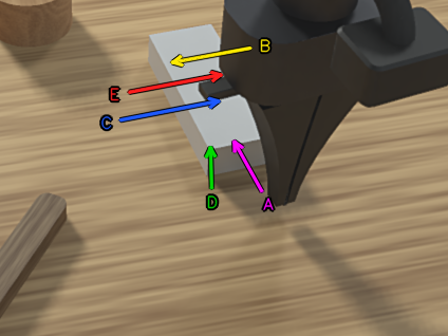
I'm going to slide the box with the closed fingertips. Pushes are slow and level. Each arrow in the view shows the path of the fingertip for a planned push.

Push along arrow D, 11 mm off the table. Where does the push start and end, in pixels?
From (211, 187) to (210, 147)

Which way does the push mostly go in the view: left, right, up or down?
up

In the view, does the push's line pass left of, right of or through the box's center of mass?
Through it

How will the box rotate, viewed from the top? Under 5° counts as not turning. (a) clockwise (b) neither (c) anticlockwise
b
